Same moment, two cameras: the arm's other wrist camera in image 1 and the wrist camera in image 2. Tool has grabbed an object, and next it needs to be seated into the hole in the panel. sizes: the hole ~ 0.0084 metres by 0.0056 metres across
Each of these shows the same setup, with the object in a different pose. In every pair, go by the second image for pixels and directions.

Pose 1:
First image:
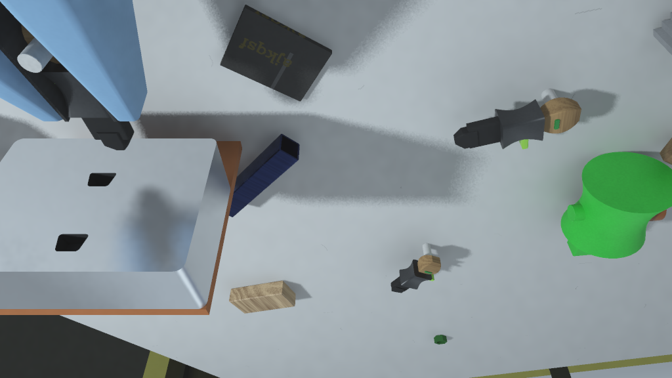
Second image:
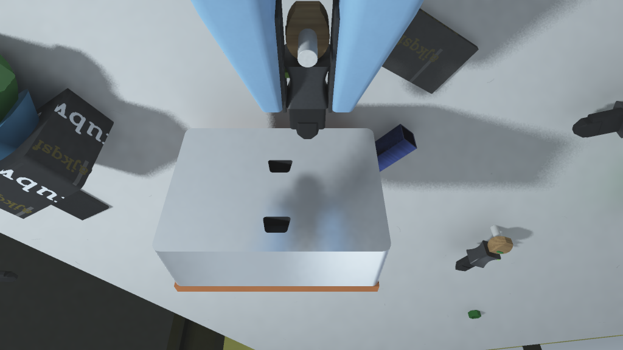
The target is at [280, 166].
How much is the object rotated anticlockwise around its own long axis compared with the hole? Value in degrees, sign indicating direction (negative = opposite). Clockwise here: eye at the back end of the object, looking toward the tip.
0

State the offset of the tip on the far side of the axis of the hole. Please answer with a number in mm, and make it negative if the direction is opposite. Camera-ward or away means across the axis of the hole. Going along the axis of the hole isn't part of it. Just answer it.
3.5

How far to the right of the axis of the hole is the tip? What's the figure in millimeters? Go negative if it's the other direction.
9.6

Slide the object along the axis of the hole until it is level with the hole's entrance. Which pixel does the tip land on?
[307, 157]

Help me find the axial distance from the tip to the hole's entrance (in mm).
10.2

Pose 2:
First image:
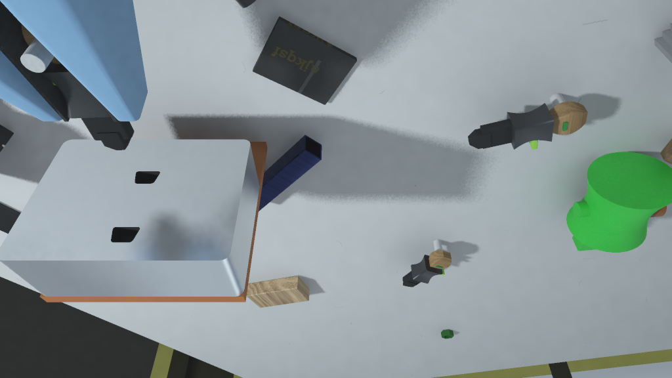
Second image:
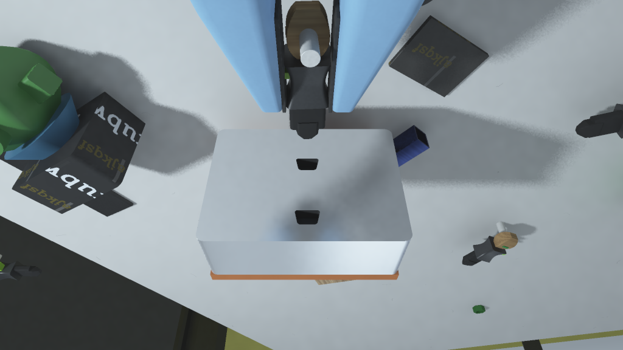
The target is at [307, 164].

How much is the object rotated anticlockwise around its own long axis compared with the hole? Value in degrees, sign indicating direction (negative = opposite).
3

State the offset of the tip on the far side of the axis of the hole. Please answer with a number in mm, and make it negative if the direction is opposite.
-3.8

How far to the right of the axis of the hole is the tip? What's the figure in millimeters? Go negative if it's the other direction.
0.0

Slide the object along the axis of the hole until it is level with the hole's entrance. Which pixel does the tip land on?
[307, 172]

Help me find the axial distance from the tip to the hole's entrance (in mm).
18.1

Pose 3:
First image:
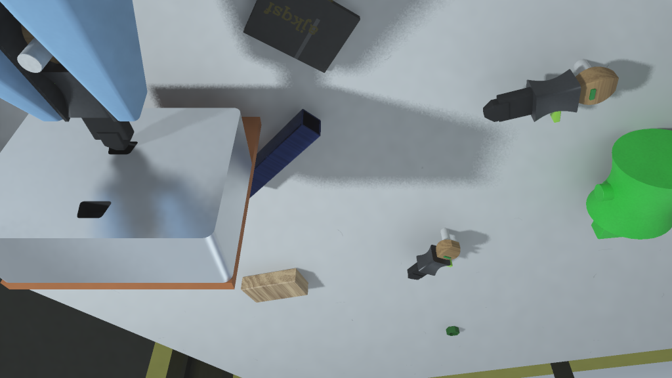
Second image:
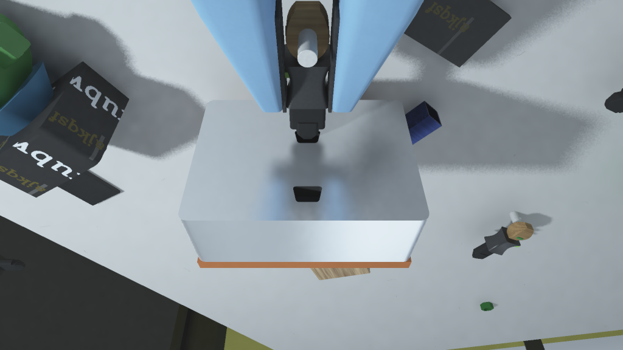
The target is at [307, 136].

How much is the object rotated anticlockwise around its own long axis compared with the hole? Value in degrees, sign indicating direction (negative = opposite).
0

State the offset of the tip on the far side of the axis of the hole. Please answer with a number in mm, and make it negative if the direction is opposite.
0.0

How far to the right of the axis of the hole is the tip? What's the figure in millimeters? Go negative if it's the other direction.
0.0

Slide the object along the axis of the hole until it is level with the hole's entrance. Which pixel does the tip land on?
[307, 136]

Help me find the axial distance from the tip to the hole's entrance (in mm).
0.2

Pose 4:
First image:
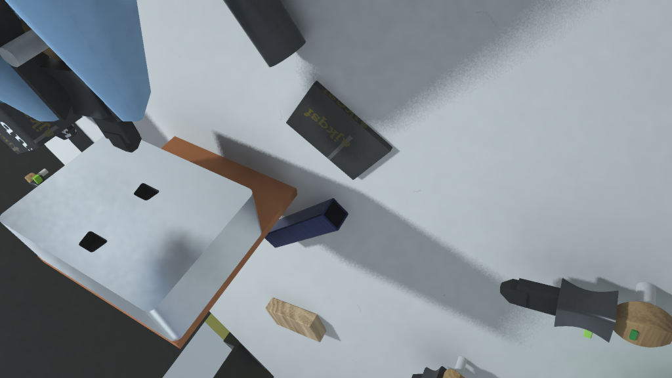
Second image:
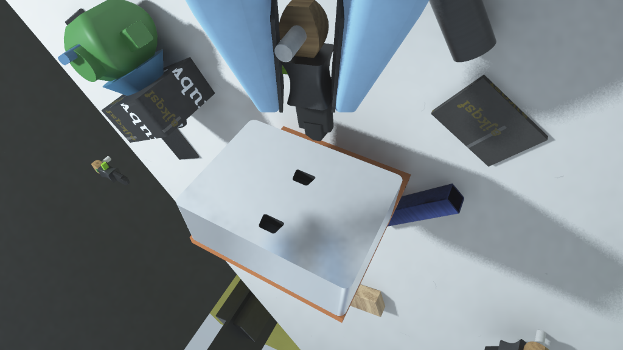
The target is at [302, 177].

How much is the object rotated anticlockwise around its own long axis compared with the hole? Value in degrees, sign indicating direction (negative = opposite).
7

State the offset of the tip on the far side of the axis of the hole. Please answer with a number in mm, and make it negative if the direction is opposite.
-2.7

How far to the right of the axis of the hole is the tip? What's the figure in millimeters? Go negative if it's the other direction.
5.0

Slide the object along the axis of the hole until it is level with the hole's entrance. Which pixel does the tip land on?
[316, 183]

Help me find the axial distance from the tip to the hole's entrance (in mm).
23.8
